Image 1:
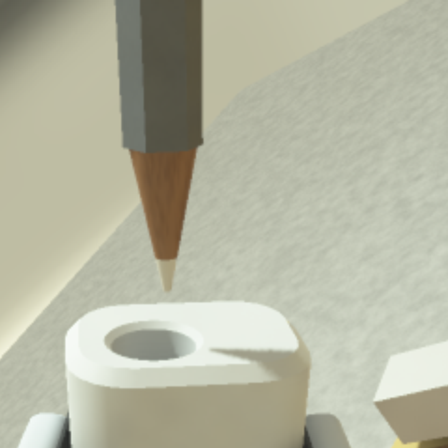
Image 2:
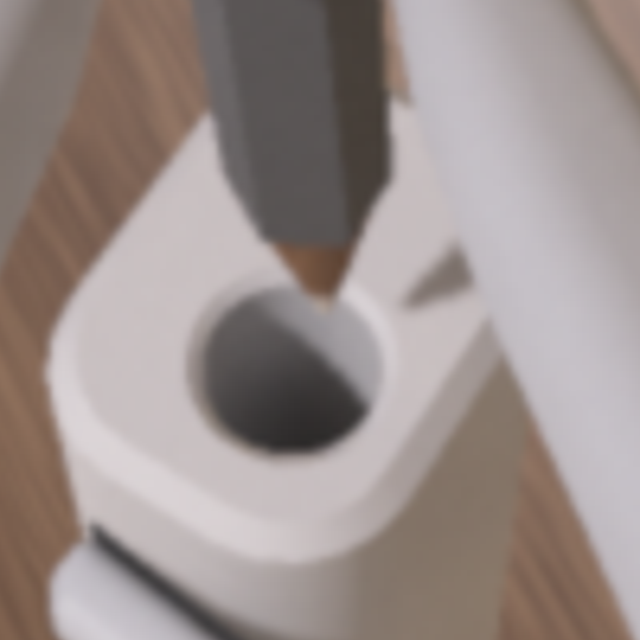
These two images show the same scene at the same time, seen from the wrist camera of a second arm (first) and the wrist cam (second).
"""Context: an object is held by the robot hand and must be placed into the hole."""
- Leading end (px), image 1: (167, 290)
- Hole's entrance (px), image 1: (153, 339)
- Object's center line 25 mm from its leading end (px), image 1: (161, 77)
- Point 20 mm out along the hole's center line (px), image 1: (152, 187)
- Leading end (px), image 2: (325, 306)
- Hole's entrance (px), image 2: (291, 363)
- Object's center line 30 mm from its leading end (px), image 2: (294, 69)
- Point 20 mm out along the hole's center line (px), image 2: (285, 225)
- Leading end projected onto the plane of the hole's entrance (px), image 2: (325, 353)
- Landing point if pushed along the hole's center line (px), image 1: (167, 343)
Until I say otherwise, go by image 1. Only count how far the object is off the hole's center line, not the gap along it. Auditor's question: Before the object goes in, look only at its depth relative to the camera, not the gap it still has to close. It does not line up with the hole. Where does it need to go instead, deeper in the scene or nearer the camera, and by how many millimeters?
Deeper in the scene, 1.3 mm
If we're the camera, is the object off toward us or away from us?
toward us
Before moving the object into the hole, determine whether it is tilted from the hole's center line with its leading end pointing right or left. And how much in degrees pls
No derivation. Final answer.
Right, 1.6°
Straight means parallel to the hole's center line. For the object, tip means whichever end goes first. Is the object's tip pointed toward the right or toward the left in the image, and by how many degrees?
Toward the right, 1.6°
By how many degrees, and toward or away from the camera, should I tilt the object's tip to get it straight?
2.0 degrees, away from the camera.
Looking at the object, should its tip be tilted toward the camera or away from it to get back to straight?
away
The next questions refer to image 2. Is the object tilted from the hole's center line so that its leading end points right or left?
Right
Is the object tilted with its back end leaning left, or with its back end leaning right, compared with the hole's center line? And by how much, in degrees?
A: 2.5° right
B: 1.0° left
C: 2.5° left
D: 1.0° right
C
